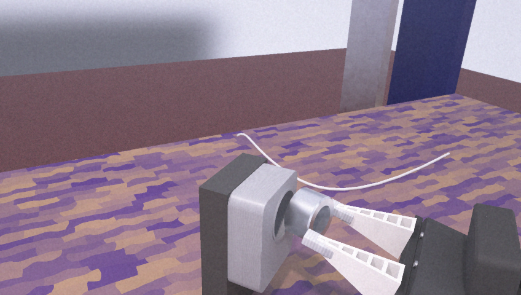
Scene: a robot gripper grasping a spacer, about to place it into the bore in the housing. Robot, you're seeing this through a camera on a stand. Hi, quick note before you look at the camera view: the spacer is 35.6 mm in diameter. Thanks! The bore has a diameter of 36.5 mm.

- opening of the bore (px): (284, 214)
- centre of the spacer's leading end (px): (298, 209)
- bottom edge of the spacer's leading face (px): (289, 232)
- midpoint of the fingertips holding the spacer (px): (316, 218)
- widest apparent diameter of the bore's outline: 51 px
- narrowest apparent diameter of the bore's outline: 15 px
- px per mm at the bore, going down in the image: 1.4
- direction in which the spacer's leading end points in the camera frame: [-0.76, -0.28, 0.58]
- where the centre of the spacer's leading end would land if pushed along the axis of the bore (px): (290, 207)

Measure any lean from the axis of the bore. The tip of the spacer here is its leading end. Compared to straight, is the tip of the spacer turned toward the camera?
No

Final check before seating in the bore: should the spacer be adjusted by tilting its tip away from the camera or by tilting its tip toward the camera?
It should be adjusted by tilting its tip 12° toward the camera.

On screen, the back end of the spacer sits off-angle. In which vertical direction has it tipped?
Down

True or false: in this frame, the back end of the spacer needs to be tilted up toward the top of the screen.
True

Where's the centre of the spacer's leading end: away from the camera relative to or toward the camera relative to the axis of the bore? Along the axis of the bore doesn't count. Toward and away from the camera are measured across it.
away
